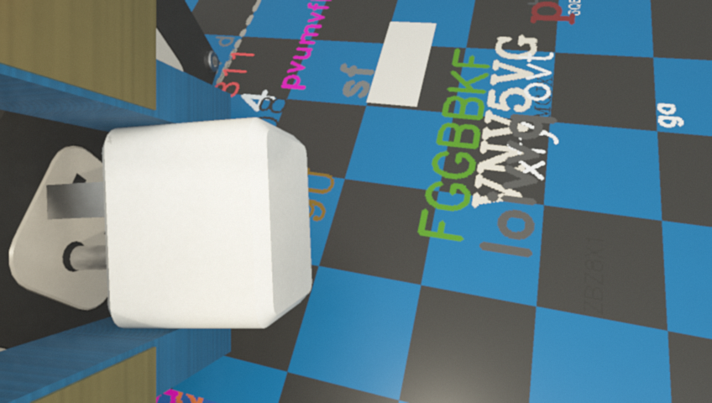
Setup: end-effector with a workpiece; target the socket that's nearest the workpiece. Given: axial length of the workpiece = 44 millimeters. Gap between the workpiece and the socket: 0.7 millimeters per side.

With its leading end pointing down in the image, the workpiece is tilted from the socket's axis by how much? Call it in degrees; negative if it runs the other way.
4
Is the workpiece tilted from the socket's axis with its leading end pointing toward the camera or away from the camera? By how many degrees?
2° toward
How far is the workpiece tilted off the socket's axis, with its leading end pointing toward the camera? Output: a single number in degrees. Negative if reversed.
2
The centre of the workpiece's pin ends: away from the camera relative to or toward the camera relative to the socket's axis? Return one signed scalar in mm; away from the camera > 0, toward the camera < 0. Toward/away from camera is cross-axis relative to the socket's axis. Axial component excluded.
-3.5
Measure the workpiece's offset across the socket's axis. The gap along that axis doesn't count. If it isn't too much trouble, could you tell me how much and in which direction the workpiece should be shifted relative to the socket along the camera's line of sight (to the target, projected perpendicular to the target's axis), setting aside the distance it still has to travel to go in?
3.5 mm away from the camera
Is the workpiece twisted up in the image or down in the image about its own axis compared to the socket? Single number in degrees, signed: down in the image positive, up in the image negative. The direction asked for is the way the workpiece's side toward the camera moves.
28
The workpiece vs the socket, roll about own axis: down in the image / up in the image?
Down
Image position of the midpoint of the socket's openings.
[86, 229]
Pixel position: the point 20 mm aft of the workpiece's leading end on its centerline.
[169, 224]
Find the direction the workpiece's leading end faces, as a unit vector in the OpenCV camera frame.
[-0.99, 0.04, 0.16]
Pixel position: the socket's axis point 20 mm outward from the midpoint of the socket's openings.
[174, 233]
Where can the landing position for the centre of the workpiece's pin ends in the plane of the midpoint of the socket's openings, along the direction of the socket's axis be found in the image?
[72, 228]
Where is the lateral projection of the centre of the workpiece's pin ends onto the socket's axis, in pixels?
[90, 229]
